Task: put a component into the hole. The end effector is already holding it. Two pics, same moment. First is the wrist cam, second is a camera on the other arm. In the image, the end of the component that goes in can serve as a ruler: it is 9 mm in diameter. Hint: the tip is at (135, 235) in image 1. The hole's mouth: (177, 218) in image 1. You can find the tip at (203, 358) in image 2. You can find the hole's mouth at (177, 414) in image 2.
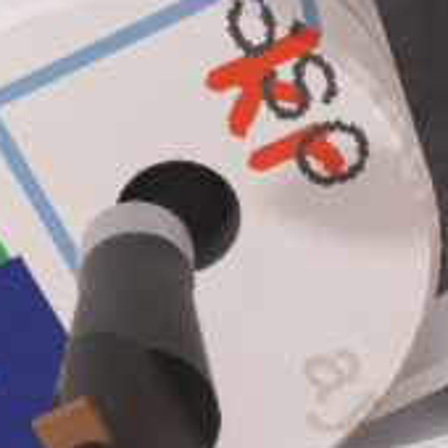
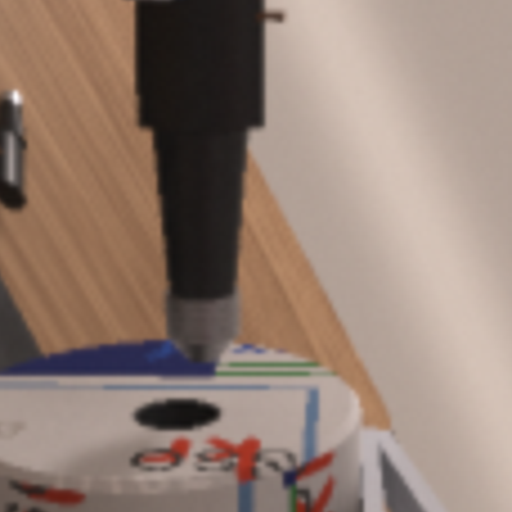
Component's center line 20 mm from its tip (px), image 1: (135, 361)
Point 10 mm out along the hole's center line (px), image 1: (180, 274)
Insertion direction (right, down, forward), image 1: [0.00, -0.48, 0.88]
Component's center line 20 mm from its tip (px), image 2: (201, 193)
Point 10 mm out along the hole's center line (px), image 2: (176, 333)
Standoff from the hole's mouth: 6.2 mm
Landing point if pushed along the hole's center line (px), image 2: (203, 407)
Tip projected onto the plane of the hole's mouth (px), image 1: (135, 202)
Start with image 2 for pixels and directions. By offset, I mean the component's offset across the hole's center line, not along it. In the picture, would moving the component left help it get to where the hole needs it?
Yes
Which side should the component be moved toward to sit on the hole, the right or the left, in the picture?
left
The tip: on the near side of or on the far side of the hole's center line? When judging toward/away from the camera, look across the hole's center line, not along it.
Far side
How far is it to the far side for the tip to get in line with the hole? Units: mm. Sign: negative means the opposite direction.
-2.0
